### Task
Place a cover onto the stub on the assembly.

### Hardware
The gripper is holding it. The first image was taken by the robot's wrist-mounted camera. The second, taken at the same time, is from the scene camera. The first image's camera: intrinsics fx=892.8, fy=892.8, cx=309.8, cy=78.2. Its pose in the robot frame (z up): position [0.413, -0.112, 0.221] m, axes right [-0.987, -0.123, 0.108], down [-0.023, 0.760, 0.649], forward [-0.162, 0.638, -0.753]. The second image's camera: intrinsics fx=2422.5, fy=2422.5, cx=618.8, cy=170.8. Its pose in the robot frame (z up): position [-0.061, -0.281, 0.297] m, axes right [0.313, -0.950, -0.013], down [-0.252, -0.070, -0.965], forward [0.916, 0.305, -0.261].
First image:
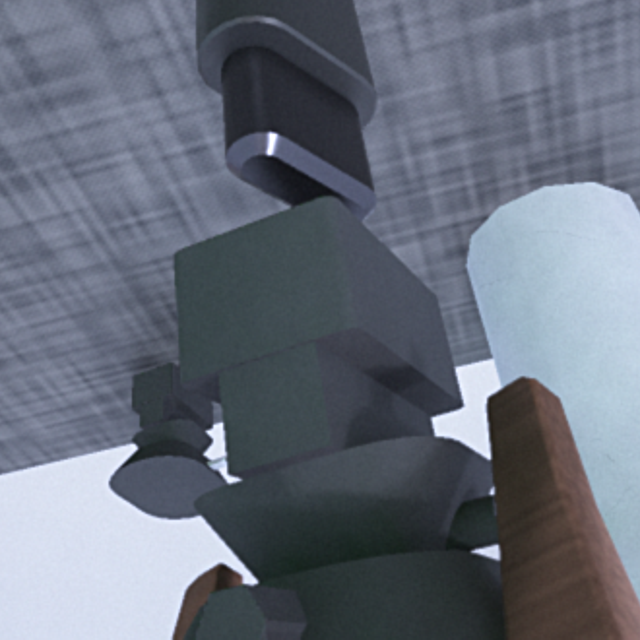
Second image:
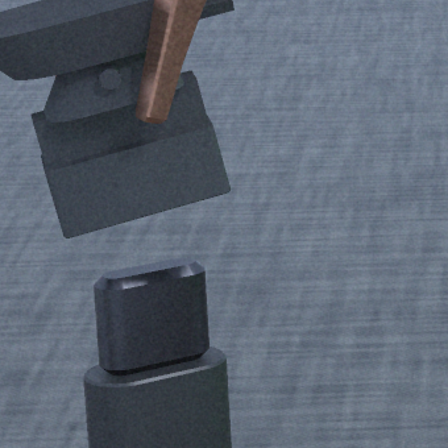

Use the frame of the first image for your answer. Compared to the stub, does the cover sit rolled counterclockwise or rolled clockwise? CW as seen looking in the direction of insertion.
Clockwise
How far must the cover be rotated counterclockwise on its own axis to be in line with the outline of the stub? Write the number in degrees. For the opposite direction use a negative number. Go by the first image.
19.2
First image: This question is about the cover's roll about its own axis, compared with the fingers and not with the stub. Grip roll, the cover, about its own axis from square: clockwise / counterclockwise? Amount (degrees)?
Clockwise, 18.4°
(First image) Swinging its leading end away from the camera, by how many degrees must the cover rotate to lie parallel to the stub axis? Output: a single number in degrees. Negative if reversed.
11.8
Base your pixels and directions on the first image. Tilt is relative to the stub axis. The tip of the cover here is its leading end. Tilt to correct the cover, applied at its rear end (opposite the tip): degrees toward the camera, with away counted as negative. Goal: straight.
11.8°
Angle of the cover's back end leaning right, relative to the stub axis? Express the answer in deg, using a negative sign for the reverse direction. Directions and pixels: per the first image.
1.5
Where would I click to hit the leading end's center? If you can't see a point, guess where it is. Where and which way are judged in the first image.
(317, 277)
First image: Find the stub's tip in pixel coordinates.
(305, 193)
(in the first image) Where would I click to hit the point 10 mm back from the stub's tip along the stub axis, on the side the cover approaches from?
(313, 250)
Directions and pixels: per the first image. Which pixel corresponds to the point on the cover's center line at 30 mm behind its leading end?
(360, 534)
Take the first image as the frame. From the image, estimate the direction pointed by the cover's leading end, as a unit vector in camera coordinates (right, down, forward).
[-0.15, -0.78, 0.60]
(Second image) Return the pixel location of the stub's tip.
(149, 267)
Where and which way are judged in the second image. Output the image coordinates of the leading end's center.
(144, 205)
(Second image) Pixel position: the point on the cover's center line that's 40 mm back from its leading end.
(95, 31)
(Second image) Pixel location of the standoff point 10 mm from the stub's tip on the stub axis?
(146, 224)
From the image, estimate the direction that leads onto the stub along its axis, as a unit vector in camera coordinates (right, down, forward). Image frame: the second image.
[0.01, 0.97, 0.26]
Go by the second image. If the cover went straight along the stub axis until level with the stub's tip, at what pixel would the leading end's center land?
(149, 267)
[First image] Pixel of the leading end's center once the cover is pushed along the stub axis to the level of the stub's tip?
(305, 193)
